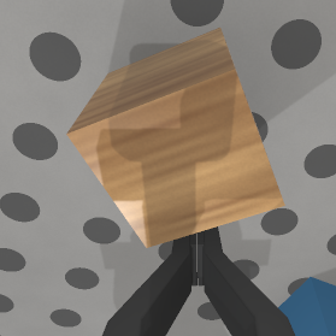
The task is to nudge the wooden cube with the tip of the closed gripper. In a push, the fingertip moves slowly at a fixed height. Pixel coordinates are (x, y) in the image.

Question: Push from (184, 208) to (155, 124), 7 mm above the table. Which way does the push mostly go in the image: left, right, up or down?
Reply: up

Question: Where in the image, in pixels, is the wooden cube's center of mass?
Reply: (185, 131)

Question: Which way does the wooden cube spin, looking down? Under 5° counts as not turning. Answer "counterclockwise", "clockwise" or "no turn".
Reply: clockwise
